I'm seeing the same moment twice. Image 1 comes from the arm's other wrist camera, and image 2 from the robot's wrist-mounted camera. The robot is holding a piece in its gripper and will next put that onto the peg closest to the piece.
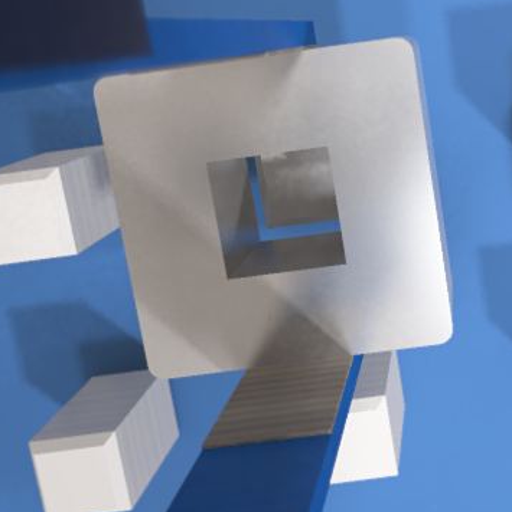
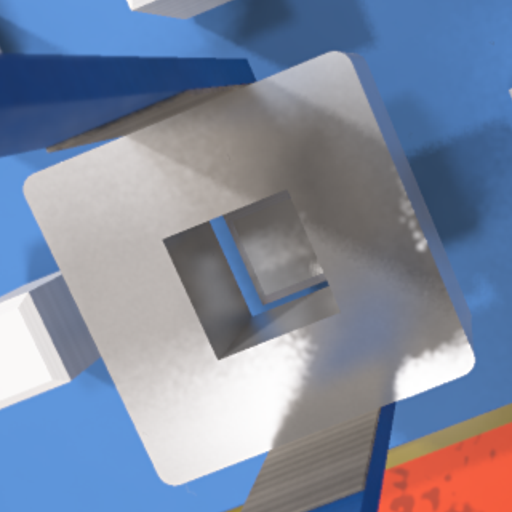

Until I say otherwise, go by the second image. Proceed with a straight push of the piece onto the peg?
Yes. It's lined up and straight, so guide it straight on.
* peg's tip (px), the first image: [302, 181]
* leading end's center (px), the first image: [303, 185]
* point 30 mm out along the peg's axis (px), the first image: [265, 223]
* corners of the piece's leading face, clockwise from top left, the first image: [145, 70], [417, 33], [454, 295], [194, 328]
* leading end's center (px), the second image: [281, 244]
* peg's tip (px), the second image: [286, 244]
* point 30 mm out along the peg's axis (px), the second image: [240, 290]
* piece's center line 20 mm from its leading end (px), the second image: [254, 273]
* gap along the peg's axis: 1.5 mm
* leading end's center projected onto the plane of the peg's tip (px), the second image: [283, 242]
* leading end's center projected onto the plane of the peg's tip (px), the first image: [304, 183]
